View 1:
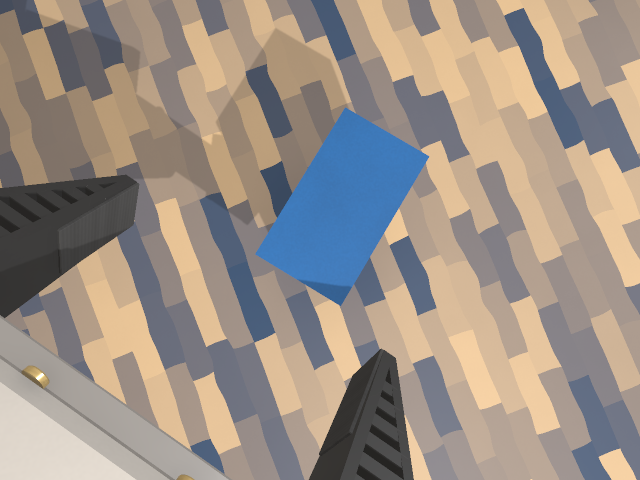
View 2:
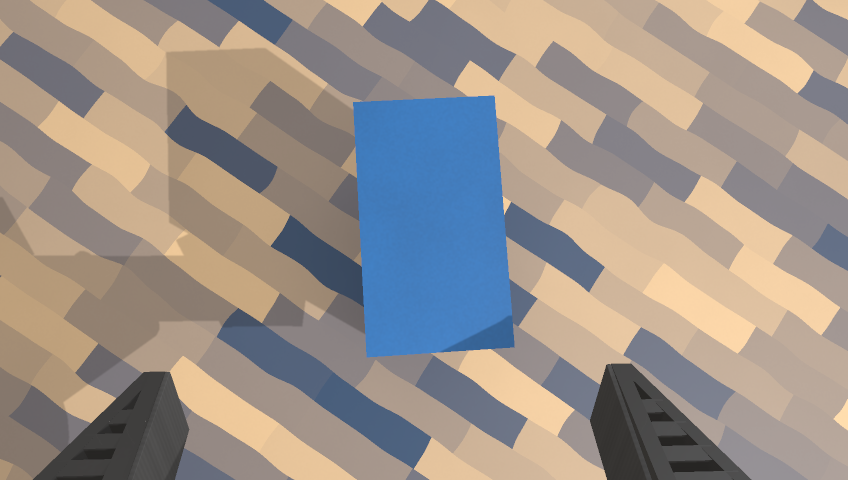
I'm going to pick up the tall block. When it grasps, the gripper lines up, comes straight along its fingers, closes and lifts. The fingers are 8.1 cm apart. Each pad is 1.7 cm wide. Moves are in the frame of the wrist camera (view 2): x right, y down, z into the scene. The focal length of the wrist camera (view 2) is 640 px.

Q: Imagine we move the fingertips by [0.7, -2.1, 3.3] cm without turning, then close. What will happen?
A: It's held firmly, and lifts cleanly.

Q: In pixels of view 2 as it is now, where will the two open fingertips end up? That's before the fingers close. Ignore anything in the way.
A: [260, 281] and [590, 277]

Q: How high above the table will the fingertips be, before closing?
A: 7.8 cm
